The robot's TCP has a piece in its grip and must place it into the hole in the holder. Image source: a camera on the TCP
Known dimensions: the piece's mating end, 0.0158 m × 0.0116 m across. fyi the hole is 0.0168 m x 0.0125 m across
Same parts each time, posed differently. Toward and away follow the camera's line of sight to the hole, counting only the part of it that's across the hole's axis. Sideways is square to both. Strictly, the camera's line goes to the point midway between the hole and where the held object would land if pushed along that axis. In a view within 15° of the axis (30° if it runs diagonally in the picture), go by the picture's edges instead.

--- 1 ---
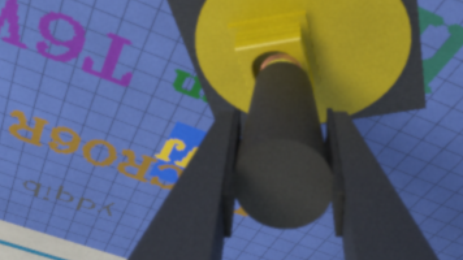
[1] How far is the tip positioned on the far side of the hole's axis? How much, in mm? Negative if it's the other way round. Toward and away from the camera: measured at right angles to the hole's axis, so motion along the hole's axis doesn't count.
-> -0.5
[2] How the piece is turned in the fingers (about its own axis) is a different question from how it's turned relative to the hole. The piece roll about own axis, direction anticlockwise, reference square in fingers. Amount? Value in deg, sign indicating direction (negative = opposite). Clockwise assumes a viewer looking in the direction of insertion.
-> +14.7
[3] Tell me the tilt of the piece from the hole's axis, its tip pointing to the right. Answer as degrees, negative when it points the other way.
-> +0.3
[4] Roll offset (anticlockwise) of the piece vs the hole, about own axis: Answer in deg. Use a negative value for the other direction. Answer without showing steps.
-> +2.7
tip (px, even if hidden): (283, 77)
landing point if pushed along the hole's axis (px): (283, 73)
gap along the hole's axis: 1.8 mm

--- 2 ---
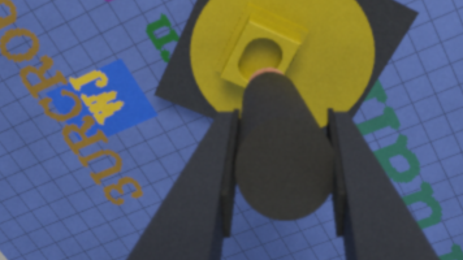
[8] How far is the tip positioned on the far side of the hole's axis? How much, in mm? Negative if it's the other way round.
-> -3.2
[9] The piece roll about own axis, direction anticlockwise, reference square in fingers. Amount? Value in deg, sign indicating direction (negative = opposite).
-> +11.1
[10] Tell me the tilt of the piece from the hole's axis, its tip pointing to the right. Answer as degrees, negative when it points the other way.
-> -4.9
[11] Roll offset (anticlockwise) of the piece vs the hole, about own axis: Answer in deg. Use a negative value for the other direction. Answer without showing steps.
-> +36.5
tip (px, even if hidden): (269, 93)
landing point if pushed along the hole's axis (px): (271, 53)
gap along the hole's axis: 26.1 mm

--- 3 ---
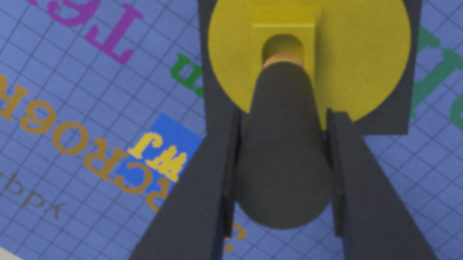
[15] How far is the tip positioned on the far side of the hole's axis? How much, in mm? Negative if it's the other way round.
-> 0.0
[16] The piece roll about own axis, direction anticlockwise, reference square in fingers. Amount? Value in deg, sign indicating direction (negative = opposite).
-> 0.0
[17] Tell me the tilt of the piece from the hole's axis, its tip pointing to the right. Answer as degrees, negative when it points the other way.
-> 0.0
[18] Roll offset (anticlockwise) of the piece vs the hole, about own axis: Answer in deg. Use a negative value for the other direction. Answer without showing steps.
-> 0.0
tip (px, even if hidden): (283, 77)
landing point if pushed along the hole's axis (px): (283, 60)
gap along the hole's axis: 10.9 mm

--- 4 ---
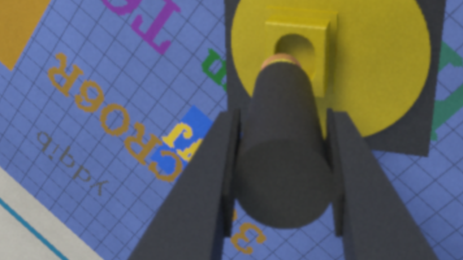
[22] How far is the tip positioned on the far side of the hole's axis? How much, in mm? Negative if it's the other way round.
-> -0.2
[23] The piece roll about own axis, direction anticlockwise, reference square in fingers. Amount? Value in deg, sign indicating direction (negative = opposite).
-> +14.2
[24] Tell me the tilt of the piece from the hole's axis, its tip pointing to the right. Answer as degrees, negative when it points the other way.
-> -14.2
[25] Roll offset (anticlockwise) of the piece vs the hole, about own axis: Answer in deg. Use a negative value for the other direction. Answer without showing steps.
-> +14.2
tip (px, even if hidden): (283, 77)
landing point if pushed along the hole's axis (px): (294, 59)
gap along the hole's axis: 13.4 mm

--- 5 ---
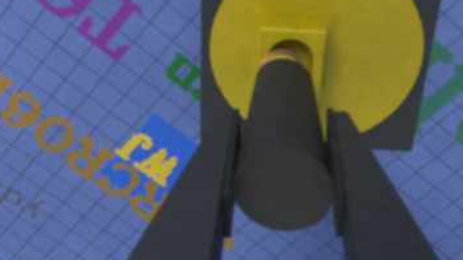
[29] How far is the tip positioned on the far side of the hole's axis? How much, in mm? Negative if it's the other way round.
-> +0.9
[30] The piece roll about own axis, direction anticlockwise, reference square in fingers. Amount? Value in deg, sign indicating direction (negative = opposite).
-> +21.1
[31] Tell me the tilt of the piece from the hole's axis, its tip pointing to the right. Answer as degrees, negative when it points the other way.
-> +0.4
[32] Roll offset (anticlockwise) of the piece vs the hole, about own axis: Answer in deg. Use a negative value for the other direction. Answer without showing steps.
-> +25.0
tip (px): (284, 72)
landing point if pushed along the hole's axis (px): (284, 70)
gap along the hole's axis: 1.3 mm

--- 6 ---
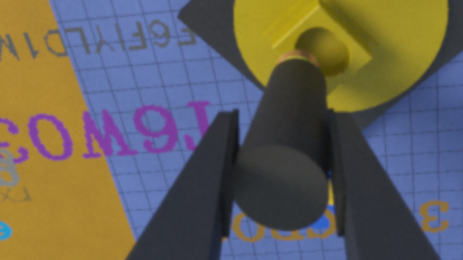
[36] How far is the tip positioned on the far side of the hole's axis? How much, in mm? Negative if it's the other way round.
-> +3.1
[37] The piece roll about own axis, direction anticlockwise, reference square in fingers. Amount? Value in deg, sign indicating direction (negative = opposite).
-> +14.8
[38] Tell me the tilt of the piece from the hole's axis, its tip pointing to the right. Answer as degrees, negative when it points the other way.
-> +7.0
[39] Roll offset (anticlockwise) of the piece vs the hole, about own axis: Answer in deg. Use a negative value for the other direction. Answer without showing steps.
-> -30.2
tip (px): (300, 73)
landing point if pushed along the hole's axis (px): (299, 65)
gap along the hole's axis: 5.0 mm

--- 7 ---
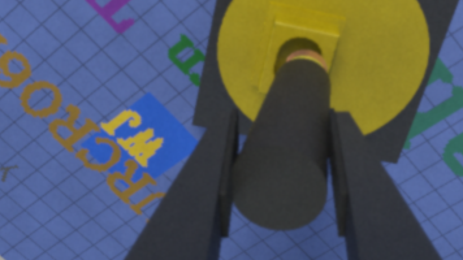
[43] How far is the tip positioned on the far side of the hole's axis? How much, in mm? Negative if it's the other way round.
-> +1.2
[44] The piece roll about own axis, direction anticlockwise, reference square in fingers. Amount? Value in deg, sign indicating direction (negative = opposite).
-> -9.3
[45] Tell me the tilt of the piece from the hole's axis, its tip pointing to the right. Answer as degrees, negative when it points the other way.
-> +9.0
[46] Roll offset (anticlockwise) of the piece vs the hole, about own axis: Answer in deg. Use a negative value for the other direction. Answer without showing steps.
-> +3.5
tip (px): (304, 73)
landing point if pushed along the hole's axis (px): (304, 68)
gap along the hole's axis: 2.9 mm

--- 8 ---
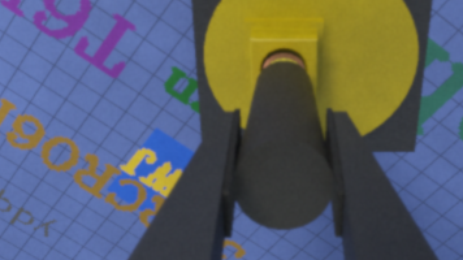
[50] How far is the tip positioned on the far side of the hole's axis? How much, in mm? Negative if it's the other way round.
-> +0.3
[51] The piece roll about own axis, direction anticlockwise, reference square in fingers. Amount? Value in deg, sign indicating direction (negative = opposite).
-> 0.0
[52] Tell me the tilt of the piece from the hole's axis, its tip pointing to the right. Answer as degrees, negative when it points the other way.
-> +0.1
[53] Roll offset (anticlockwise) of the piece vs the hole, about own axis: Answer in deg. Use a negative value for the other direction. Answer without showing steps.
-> 0.0
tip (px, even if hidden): (283, 77)
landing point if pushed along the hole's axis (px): (283, 77)
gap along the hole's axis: 0.2 mm
